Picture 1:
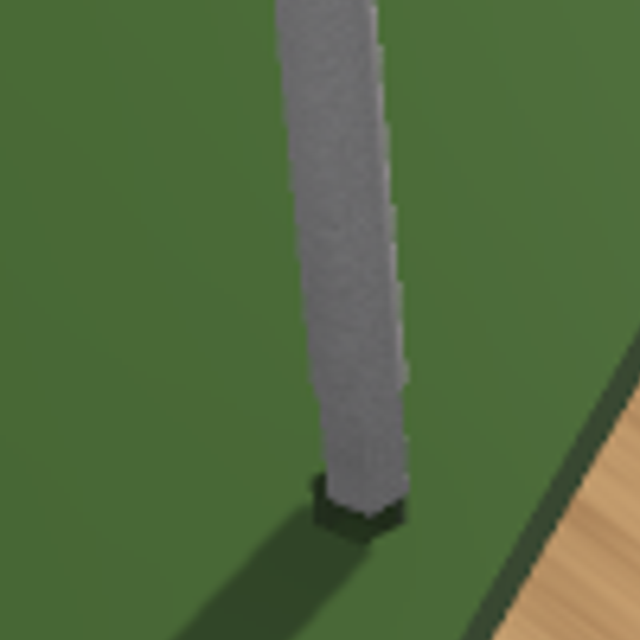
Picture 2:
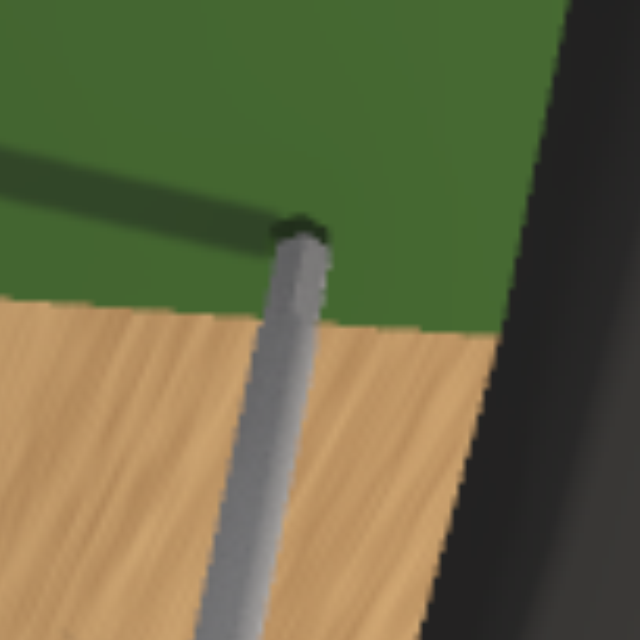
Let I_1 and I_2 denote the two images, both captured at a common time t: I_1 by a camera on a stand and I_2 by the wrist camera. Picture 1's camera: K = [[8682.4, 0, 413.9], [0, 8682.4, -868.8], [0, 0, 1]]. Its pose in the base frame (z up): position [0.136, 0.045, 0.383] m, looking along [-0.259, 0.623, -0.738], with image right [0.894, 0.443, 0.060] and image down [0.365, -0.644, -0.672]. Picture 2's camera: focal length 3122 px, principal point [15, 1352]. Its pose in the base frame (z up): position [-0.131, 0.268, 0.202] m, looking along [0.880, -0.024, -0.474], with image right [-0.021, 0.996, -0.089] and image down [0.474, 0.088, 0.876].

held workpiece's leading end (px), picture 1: [367, 478]
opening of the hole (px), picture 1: [359, 500]
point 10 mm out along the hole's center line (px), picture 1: [370, 390]
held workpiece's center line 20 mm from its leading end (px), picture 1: [348, 270]
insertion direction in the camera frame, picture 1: [-0.06, 0.67, 0.74]
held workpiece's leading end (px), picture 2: [303, 256]
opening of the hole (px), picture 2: [298, 241]
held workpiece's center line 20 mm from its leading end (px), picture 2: [269, 427]
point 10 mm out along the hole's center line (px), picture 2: [292, 332]
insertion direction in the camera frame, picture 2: [0.09, -0.88, 0.47]
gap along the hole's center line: 1.4 mm
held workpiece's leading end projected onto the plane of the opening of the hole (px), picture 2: [304, 243]
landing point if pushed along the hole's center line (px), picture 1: [365, 494]
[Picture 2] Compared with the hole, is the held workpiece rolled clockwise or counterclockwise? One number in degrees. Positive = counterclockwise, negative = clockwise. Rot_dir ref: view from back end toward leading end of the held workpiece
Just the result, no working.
0
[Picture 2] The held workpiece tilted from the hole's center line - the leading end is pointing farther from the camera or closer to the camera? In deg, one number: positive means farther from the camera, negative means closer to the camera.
+4
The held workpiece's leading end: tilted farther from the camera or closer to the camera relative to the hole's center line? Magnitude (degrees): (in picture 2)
4° farther
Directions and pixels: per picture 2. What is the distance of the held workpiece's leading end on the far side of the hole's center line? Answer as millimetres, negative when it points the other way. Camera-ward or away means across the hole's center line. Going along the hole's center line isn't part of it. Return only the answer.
+0.2
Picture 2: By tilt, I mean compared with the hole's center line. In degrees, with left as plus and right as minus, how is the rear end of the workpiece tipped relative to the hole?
+5°
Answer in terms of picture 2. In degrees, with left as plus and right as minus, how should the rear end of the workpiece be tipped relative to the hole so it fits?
-5°
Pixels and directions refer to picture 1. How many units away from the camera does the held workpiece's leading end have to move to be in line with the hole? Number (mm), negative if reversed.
-0.4
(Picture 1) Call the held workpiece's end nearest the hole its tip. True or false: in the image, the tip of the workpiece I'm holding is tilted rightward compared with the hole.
True
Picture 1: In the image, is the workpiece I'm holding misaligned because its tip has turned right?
Yes
